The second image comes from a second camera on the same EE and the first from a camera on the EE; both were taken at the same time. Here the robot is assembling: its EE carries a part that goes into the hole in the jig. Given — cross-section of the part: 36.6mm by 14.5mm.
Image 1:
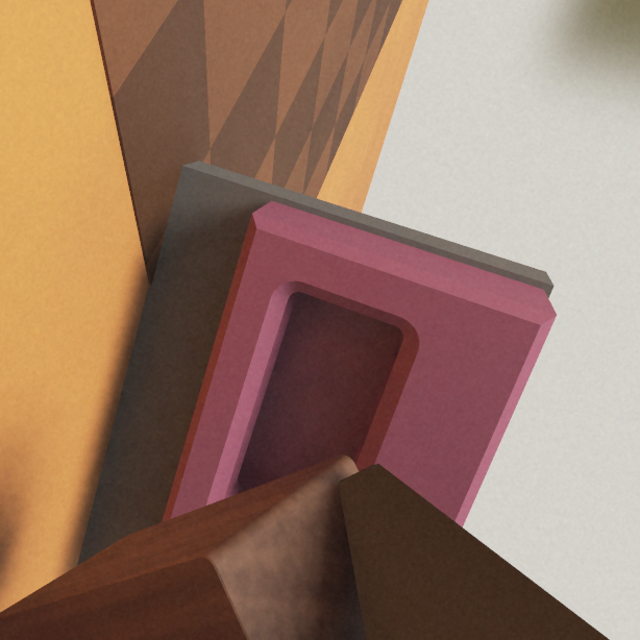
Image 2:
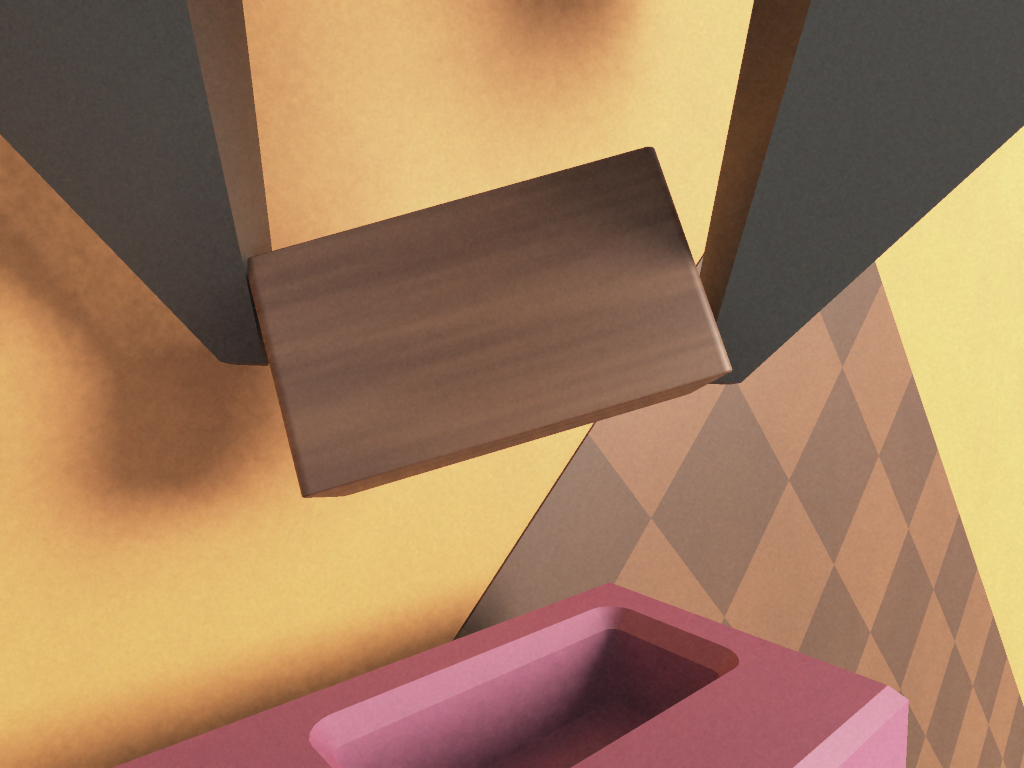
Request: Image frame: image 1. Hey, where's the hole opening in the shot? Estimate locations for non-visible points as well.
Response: [302, 437]

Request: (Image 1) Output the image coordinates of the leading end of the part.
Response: [249, 566]

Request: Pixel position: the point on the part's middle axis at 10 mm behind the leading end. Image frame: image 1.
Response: [188, 615]

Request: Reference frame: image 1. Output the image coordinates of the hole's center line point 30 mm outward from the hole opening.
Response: [246, 575]

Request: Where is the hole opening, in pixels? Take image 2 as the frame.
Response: [545, 689]

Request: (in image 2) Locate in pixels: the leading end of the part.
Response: [519, 439]

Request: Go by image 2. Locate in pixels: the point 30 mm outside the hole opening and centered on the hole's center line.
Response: [545, 380]

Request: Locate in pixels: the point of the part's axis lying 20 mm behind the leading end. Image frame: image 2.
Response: [459, 237]

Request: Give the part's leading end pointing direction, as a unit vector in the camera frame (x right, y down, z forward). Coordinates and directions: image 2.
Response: [0.28, 0.95, -0.15]

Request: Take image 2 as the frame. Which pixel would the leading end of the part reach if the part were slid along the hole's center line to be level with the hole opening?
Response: [520, 700]

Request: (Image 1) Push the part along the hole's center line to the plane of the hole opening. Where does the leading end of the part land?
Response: [295, 455]

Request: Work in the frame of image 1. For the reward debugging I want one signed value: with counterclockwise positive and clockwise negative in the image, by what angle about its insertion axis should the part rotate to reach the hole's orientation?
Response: 38.7°

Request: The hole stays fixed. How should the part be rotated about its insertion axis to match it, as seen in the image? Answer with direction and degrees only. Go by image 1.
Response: counterclockwise 38.7 degrees

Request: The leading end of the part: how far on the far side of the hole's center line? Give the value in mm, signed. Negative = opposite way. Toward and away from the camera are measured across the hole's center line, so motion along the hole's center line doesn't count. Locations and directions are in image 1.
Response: 3

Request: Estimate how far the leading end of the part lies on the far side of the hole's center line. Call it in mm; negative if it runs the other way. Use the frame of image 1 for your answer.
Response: 3

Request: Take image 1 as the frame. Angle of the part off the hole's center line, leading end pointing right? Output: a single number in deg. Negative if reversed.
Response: 20.5
